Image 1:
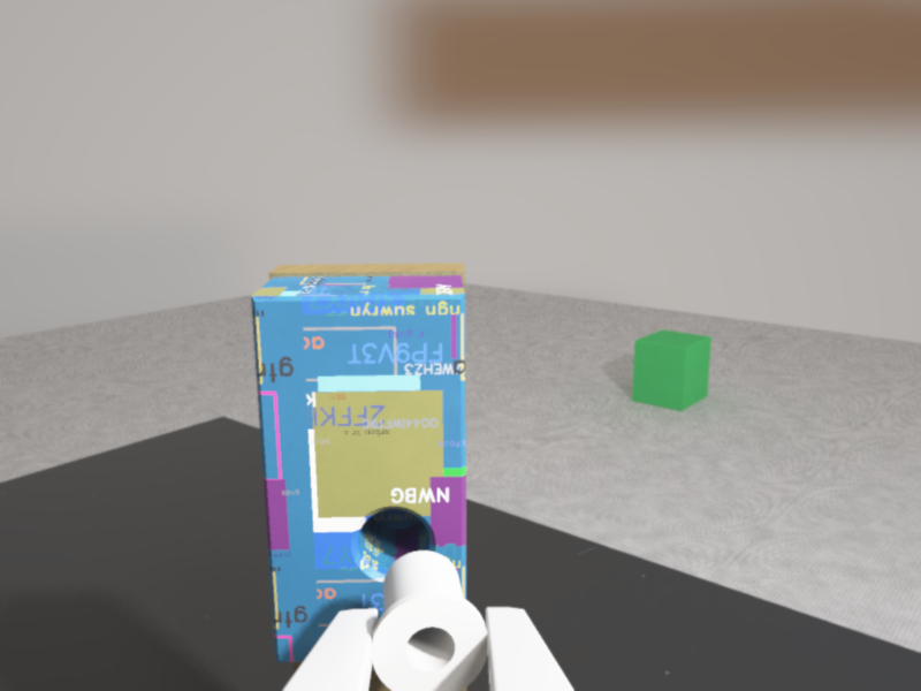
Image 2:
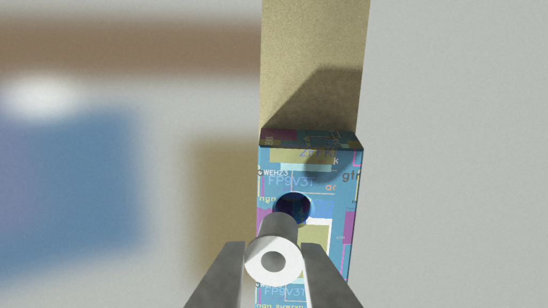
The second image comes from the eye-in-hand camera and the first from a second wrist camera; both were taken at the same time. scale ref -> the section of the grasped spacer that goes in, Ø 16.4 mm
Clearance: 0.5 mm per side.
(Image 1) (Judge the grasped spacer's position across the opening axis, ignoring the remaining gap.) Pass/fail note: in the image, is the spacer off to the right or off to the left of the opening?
Off to the right
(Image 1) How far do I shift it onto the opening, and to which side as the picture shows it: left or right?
7 mm to the left
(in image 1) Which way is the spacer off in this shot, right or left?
It's off to the right.
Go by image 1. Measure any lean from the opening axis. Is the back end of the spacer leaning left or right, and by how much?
Right, 5.0°
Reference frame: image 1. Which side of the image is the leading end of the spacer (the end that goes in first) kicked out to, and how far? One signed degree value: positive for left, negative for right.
5.0°
